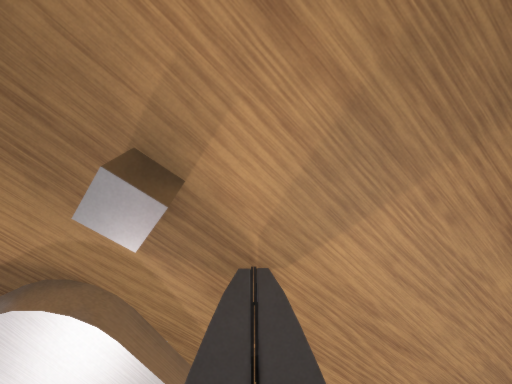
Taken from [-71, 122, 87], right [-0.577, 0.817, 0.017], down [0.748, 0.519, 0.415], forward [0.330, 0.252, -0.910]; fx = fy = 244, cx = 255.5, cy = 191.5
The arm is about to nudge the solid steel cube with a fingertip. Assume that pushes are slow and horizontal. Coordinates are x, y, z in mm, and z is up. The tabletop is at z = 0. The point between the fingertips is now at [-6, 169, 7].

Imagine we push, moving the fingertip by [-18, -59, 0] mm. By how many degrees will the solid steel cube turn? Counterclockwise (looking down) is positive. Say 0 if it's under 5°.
39

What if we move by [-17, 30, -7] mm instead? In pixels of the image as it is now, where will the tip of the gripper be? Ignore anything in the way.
[326, 274]
